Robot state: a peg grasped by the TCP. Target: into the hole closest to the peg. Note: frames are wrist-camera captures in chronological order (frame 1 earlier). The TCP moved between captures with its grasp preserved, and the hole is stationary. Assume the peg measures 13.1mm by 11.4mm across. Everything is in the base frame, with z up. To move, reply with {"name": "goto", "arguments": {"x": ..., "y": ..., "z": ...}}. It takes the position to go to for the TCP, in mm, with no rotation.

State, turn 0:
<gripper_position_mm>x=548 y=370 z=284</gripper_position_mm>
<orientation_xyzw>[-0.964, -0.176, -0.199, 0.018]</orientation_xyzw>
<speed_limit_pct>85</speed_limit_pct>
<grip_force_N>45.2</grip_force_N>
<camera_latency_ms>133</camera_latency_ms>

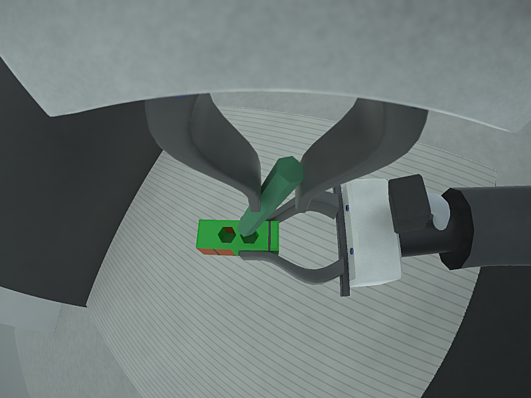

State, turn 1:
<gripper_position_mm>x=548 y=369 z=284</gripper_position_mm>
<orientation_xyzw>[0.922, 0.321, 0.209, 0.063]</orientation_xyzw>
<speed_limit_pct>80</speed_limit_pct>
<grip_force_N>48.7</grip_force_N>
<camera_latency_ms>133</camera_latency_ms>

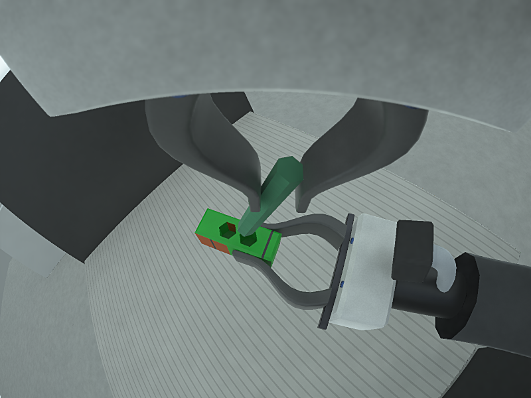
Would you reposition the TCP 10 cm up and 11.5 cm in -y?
{"name": "goto", "arguments": {"x": 548, "y": 254, "z": 384}}
